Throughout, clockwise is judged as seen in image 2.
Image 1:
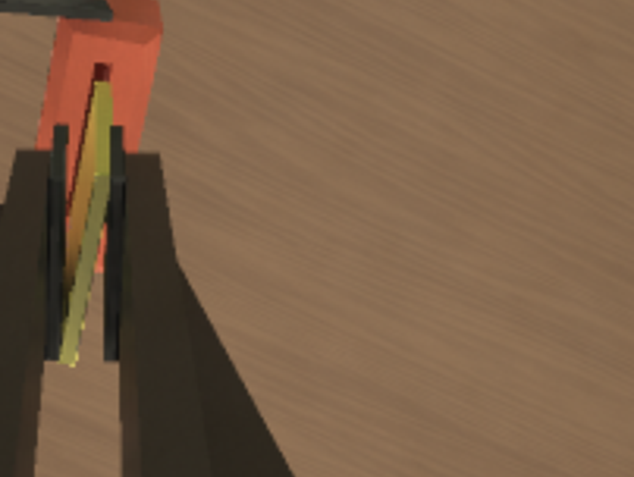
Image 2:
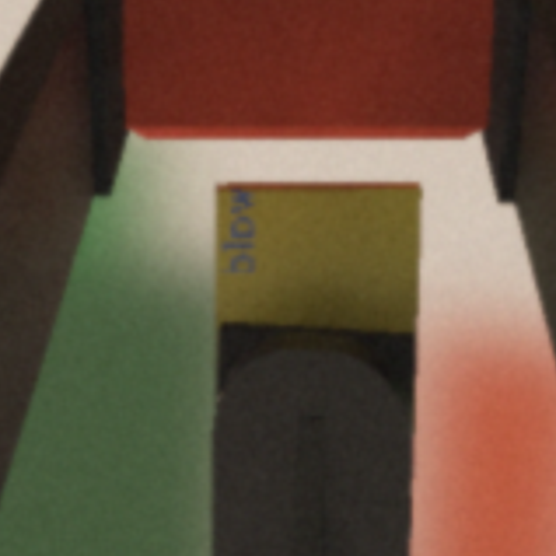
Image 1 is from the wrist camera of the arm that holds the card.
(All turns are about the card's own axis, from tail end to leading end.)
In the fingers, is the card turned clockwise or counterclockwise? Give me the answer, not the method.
Counterclockwise
